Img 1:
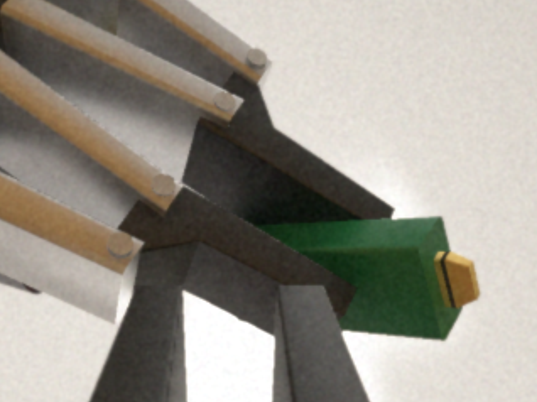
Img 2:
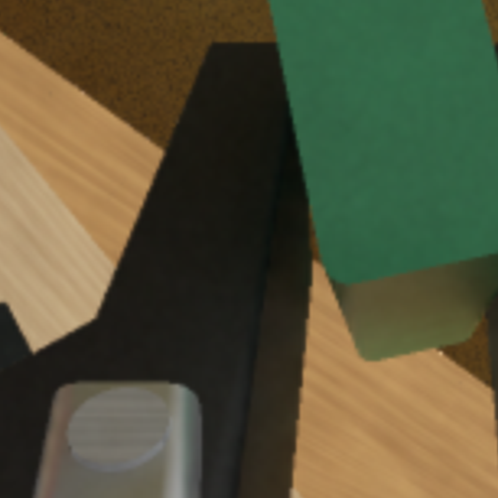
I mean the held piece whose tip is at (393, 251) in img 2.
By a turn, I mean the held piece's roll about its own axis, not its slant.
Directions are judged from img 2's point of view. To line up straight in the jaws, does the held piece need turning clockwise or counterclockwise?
Clockwise
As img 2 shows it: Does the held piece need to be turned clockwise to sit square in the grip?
Yes
